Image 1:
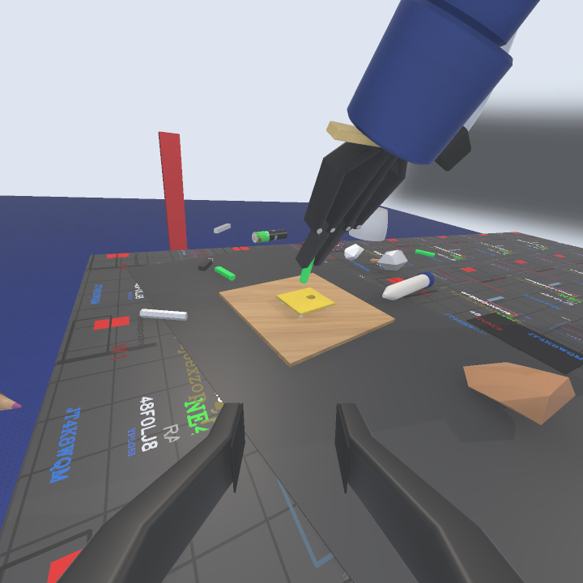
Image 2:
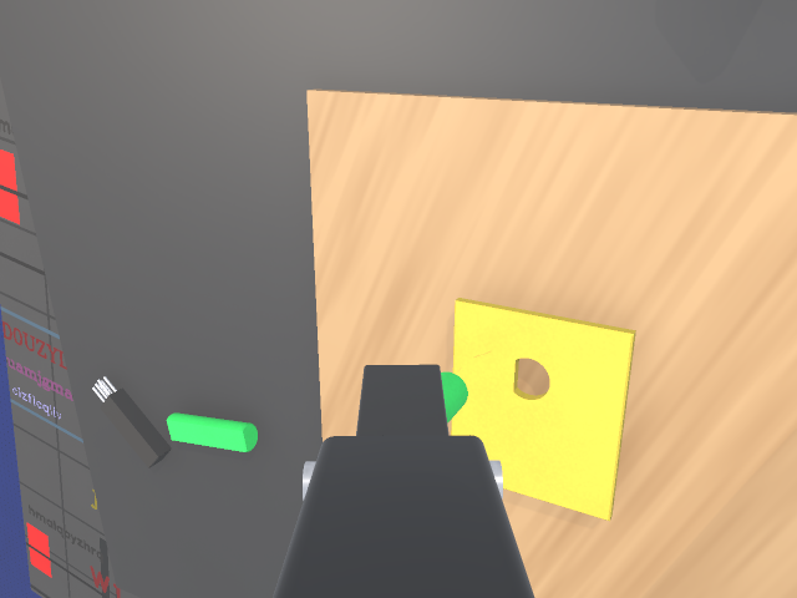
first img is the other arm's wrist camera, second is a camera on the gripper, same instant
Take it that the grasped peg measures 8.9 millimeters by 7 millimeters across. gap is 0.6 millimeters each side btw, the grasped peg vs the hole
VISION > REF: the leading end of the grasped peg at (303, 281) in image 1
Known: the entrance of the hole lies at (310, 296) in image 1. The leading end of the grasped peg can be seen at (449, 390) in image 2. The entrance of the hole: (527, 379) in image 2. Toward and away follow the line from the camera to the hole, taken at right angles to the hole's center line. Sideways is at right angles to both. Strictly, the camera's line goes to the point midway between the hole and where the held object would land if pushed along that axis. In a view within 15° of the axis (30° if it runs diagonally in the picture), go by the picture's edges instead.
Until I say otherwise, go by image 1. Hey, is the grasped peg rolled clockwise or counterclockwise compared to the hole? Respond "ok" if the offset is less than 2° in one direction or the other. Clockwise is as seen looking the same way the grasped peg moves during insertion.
ok
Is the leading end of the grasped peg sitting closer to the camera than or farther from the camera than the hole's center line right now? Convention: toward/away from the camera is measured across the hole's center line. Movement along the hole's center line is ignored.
Farther
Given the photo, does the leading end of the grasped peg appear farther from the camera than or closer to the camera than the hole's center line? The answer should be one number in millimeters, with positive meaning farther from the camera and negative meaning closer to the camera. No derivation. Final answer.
9
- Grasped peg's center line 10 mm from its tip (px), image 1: (305, 273)
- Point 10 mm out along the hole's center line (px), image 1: (311, 288)
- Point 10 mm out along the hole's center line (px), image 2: (511, 398)
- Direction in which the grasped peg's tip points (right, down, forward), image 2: [0.39, -0.23, 0.90]
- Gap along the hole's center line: 12 mm
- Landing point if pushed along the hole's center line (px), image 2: (470, 369)
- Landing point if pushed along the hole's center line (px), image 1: (301, 291)
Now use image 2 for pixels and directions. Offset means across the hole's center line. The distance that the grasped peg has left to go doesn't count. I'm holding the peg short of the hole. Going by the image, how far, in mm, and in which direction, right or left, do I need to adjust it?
11 mm, right
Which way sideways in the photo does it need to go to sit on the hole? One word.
right
